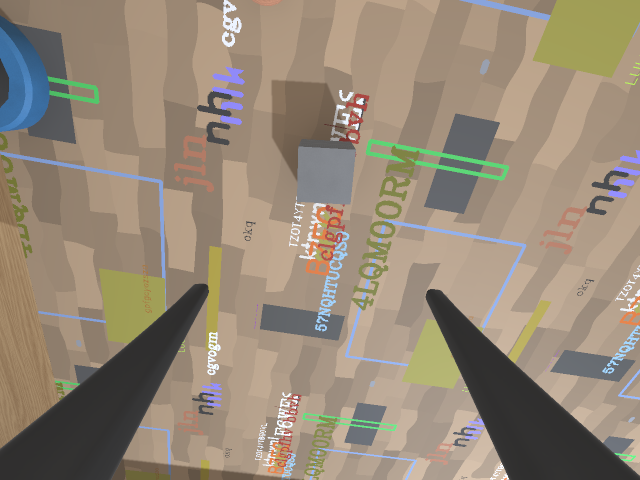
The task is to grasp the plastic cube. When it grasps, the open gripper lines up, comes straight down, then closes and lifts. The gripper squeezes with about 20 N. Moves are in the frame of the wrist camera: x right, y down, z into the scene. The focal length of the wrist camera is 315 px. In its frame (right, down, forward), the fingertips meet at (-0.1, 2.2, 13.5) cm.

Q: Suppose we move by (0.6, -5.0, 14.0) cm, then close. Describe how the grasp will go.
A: The fingers miss it, and close on air.

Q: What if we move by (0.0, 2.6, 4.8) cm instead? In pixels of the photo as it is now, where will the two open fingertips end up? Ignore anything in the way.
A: (237, 320) and (398, 324)

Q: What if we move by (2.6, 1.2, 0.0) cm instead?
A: (269, 317) and (486, 322)
